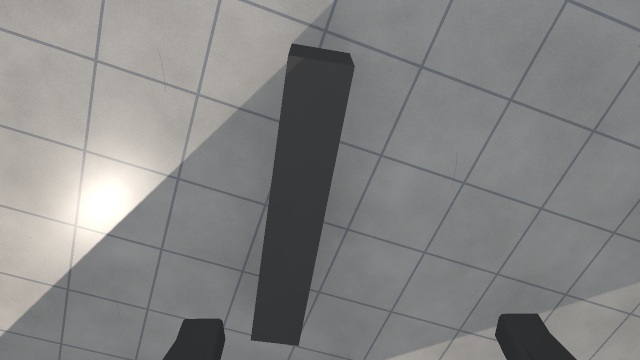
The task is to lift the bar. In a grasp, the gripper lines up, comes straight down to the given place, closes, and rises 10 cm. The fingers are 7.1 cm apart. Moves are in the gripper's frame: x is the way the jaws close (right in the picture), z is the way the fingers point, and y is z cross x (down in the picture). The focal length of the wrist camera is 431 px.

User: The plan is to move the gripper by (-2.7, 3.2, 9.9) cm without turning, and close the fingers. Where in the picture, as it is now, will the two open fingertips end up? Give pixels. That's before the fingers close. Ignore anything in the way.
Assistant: (215, 227) and (357, 225)

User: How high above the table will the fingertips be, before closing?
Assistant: 3.3 cm

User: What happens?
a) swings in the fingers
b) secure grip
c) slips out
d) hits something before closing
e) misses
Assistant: e

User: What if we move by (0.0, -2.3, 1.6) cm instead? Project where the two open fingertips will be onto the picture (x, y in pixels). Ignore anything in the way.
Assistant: (225, 221) and (489, 217)

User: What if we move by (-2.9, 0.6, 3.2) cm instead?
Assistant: (158, 272) and (370, 268)
